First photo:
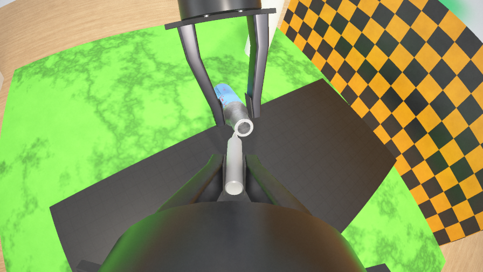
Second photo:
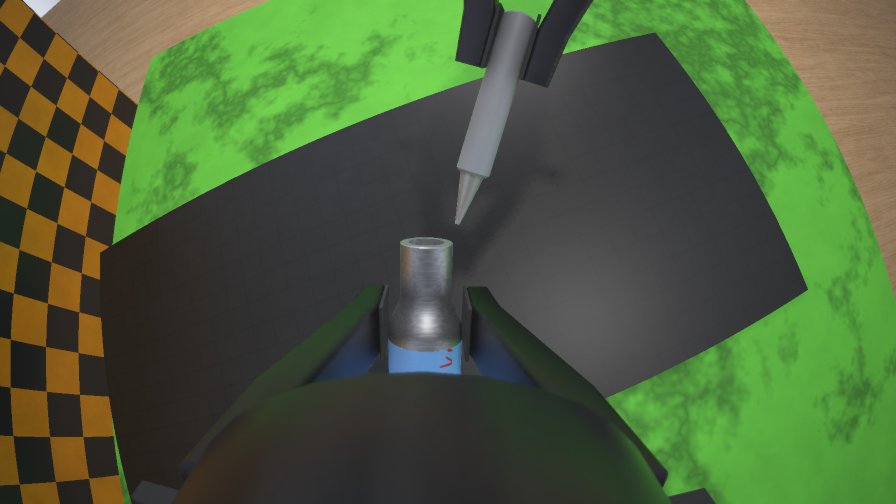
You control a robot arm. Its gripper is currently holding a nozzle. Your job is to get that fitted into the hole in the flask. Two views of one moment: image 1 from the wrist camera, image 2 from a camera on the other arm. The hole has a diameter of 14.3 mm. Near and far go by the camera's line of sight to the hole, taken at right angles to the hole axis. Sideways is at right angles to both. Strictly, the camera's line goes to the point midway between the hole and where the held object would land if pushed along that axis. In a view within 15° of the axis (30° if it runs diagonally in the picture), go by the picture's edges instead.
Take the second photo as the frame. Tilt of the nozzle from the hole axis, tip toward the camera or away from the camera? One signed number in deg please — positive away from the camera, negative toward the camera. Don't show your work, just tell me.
+3
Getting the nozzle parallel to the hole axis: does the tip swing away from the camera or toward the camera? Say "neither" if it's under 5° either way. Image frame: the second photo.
neither
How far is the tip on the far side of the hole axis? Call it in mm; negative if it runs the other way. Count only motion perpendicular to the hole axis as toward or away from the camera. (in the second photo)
-1.7
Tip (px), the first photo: [234, 132]
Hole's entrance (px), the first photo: [244, 128]
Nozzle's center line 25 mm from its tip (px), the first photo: [234, 144]
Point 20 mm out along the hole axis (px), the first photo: [249, 137]
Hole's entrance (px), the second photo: [426, 242]
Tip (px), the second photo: [457, 223]
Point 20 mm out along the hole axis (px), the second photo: [427, 192]
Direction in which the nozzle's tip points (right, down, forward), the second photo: [-0.28, 0.93, 0.25]
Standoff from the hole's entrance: 8.0 mm
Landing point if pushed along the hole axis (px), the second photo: [456, 243]
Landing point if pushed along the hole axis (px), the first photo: [233, 129]
